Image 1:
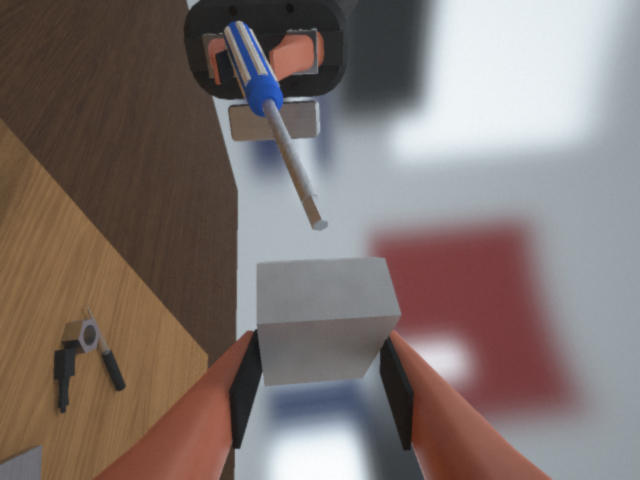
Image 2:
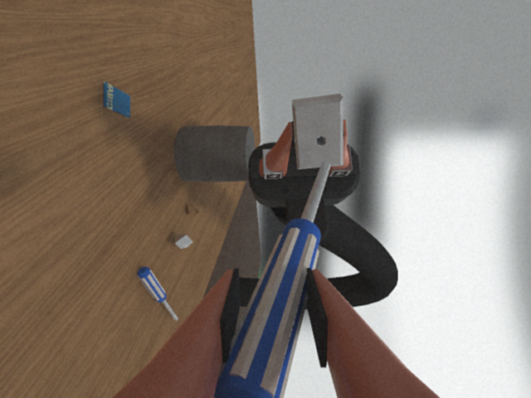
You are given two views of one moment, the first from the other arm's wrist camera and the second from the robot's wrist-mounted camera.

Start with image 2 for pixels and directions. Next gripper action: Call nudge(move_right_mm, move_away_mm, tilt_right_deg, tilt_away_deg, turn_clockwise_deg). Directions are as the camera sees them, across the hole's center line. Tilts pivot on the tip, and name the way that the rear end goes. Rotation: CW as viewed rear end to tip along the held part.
nudge(-0.2, -8.8, 12, 1, 0)

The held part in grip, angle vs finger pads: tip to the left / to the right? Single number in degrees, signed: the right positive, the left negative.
18
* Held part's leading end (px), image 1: (321, 225)
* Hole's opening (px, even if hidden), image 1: (319, 293)
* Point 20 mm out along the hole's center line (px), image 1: (311, 236)
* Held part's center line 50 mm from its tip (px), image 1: (276, 124)
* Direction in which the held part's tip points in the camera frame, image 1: [0.31, 0.77, -0.57]
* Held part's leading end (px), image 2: (326, 164)
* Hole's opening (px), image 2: (320, 141)
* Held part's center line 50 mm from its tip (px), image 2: (310, 210)
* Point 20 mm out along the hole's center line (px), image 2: (323, 152)
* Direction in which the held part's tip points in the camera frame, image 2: [0.33, -0.50, 0.80]
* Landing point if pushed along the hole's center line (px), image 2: (324, 154)
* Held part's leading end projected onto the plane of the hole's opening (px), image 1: (328, 275)
